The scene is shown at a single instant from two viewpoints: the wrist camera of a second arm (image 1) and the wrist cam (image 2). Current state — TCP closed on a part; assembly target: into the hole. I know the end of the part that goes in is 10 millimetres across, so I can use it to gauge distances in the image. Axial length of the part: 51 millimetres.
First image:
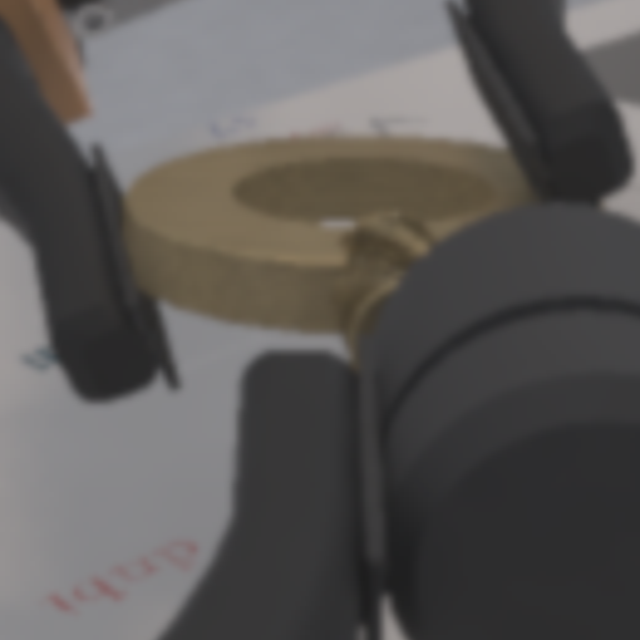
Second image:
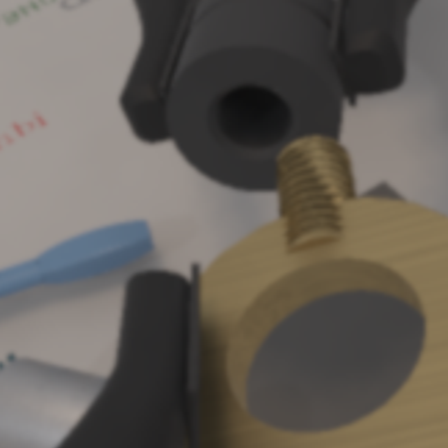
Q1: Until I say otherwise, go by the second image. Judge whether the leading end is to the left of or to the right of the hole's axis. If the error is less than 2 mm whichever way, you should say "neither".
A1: right
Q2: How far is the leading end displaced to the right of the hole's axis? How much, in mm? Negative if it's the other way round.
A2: 8.9
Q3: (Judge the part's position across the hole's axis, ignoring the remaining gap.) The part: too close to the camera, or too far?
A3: Too close
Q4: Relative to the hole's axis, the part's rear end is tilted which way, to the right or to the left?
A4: right
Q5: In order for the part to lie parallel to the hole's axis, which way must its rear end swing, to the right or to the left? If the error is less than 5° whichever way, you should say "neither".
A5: left
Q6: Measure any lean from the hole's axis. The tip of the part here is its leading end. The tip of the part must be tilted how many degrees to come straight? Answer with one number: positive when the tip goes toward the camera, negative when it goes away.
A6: -6°
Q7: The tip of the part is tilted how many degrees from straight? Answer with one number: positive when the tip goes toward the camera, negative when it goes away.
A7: +6°
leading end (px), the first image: (416, 343)
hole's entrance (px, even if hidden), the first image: (549, 365)
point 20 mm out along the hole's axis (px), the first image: (521, 235)
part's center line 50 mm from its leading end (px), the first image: (338, 166)
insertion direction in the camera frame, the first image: [0.00, 0.39, -0.92]
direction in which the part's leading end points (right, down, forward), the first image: [0.10, 0.23, -0.97]
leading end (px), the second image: (313, 163)
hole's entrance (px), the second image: (252, 122)
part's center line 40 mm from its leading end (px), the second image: (339, 430)
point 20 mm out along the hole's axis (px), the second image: (232, 215)
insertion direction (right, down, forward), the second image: [0.14, -0.58, 0.80]
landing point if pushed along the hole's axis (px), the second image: (318, 126)
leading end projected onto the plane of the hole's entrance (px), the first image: (421, 403)
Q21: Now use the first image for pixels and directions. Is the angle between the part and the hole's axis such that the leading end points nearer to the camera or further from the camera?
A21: nearer
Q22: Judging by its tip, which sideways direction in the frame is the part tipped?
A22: Right
